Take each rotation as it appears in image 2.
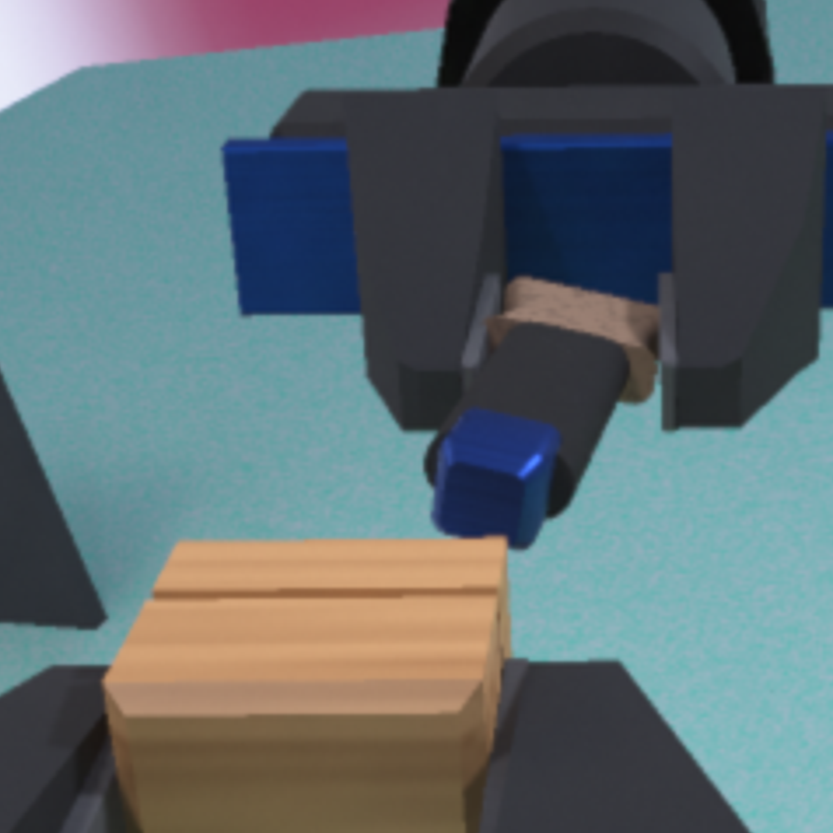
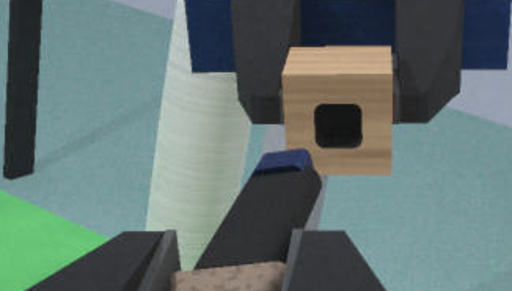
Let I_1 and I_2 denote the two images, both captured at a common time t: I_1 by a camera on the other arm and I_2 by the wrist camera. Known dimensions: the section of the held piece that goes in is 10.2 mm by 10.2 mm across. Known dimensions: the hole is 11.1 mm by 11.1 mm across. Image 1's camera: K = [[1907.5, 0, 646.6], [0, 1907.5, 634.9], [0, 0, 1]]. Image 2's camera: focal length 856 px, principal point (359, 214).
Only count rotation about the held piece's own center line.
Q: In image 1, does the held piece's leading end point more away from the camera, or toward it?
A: Toward
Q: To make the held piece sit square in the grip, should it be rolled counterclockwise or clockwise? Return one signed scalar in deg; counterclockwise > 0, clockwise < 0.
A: -11
